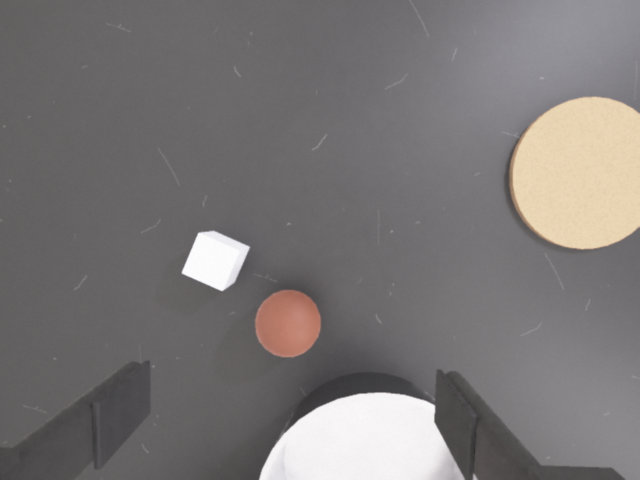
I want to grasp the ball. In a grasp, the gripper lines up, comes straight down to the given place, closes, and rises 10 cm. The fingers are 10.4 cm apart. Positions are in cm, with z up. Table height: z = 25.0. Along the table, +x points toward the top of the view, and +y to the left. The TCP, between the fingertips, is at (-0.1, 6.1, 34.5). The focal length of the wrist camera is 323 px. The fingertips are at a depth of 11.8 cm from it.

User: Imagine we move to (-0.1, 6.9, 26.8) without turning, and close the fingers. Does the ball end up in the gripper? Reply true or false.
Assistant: true
